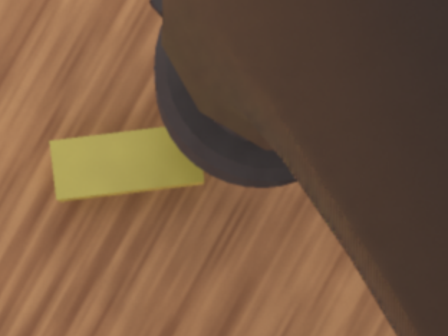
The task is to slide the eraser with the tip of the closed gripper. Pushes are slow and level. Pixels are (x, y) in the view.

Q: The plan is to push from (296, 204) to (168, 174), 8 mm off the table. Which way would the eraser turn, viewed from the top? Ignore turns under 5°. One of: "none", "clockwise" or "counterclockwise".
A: none
